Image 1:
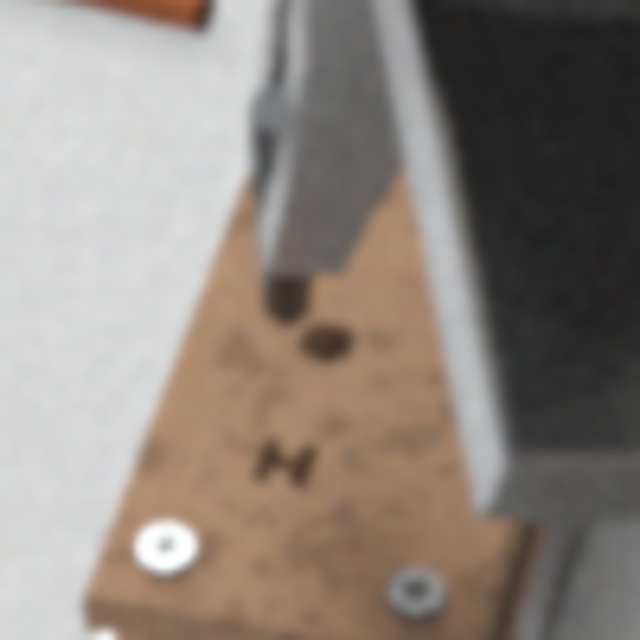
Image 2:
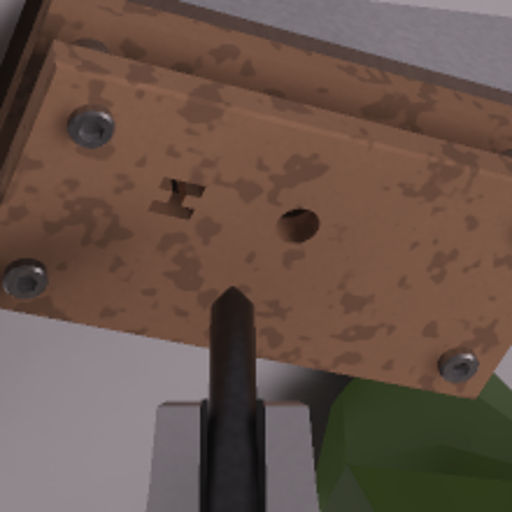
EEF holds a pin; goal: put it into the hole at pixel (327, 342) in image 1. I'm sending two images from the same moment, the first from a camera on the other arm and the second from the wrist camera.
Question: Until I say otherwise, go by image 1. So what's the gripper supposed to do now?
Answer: Tilt the pin's rear end 8 deg away from the camera, pivoting on its leading end. Shift the pin 3.0 mm right and 8.7 mm away from the camera. Then slide it straight in.
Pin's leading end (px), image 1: (288, 322)
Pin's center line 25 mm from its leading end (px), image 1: (277, 120)
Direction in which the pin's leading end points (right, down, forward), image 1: [0.10, 0.56, 0.82]
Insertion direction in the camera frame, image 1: [0.12, 0.67, 0.74]
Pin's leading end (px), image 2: (232, 291)
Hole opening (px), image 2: (297, 226)
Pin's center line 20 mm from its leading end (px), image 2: (232, 472)
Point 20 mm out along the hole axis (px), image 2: (337, 375)
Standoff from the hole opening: 12.0 mm
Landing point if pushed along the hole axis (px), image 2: (216, 206)
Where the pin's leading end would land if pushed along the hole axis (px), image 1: (296, 424)
